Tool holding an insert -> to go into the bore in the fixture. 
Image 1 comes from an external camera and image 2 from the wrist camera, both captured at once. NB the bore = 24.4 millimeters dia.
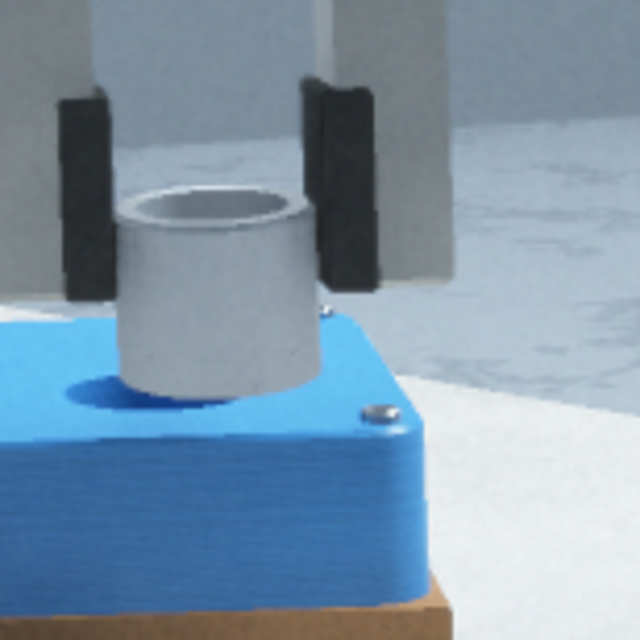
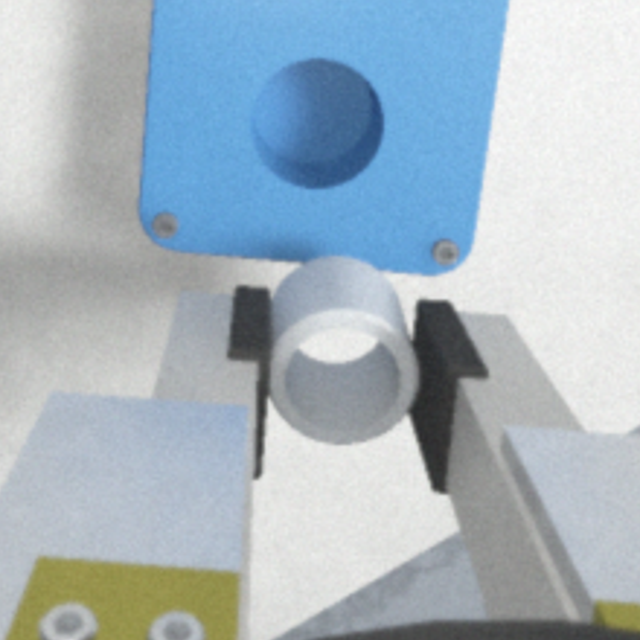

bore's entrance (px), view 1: [157, 391]
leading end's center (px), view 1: [220, 370]
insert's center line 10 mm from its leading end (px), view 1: [216, 287]
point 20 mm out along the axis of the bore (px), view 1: [151, 238]
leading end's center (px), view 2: [335, 317]
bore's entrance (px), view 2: [317, 124]
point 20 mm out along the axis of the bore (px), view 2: [324, 149]
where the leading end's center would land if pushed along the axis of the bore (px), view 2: [331, 297]
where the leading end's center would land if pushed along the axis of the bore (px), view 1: [222, 446]
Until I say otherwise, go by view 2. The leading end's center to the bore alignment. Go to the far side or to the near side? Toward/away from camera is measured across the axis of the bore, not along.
near side
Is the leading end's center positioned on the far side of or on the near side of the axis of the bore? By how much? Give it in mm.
33.2 mm to the far side
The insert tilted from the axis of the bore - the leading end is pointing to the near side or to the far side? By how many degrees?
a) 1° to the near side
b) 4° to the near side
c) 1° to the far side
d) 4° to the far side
b
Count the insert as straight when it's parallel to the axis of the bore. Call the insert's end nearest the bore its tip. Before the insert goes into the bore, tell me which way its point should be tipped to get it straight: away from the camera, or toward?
Away
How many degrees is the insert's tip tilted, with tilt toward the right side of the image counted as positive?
2°
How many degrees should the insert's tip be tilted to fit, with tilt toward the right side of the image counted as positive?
-2°
